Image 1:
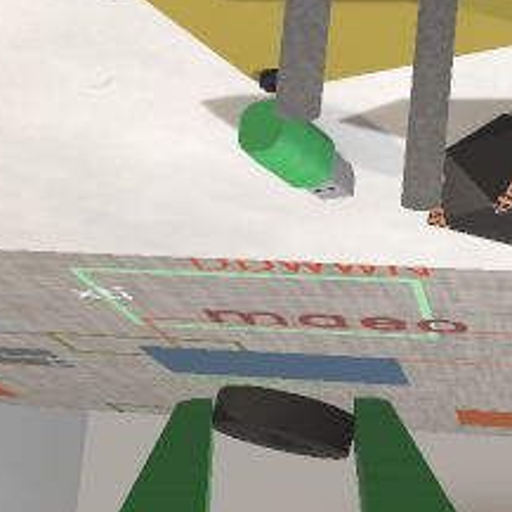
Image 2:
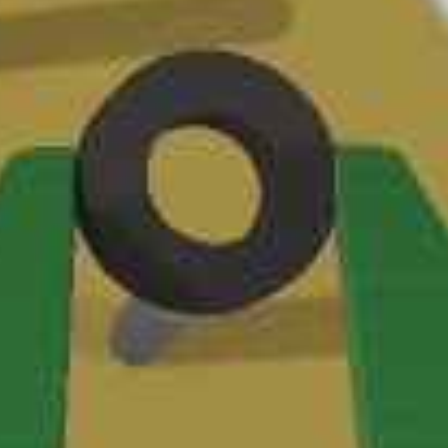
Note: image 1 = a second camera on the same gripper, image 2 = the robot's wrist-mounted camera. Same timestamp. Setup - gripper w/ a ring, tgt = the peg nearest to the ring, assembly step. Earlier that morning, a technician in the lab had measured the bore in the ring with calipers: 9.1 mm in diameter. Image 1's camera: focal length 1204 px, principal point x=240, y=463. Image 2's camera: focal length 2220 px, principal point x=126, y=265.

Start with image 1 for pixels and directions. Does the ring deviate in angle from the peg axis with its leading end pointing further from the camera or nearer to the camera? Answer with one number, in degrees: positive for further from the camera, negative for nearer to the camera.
0
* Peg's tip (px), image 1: x=297, y=112
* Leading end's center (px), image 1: x=287, y=404
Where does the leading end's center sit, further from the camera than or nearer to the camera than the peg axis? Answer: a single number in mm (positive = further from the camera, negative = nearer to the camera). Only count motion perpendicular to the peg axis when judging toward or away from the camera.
1.1
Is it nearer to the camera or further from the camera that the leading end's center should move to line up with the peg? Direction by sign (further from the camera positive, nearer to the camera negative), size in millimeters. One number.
-1.1
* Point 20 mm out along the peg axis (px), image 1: x=281, y=262
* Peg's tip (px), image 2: x=174, y=287
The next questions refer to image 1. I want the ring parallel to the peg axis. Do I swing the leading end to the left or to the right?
Left
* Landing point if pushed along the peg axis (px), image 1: x=316, y=117
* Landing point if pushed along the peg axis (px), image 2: x=145, y=275
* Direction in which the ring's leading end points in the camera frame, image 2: [-0.21, 0.16, 0.96]
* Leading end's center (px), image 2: x=196, y=190
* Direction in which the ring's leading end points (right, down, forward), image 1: [0.23, -0.97, 0.11]
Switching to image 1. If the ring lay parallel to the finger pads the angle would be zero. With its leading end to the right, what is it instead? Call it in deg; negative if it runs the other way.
13
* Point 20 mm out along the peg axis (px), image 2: x=201, y=249
